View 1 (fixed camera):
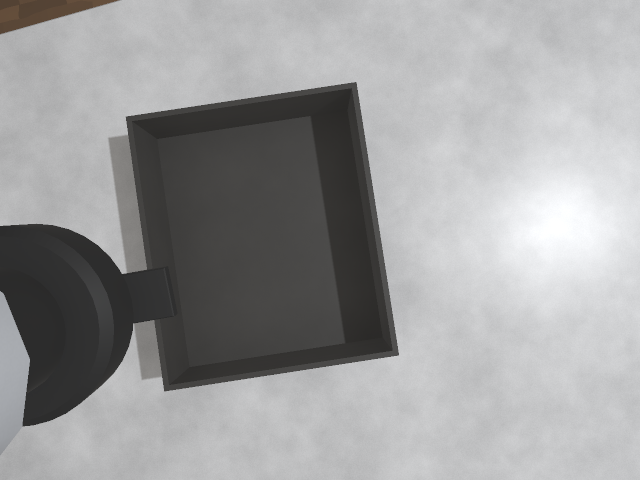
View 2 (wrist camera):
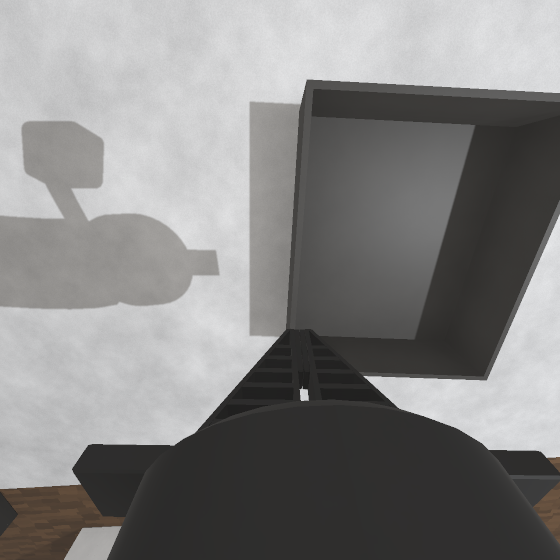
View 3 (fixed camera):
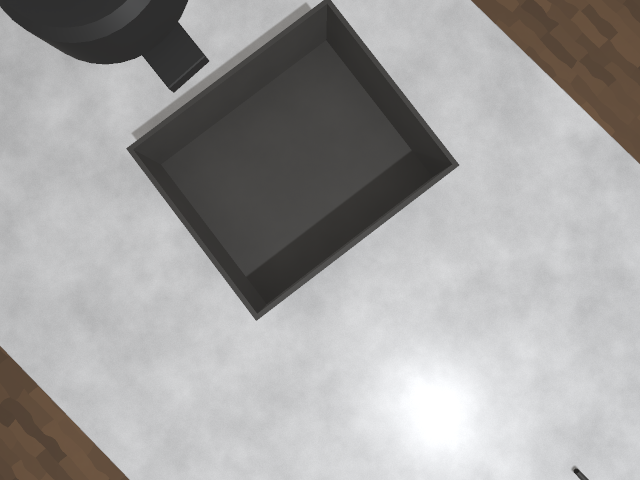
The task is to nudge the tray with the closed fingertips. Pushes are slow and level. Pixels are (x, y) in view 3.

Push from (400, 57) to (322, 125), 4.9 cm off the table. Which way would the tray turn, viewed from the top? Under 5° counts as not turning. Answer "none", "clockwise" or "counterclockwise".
none
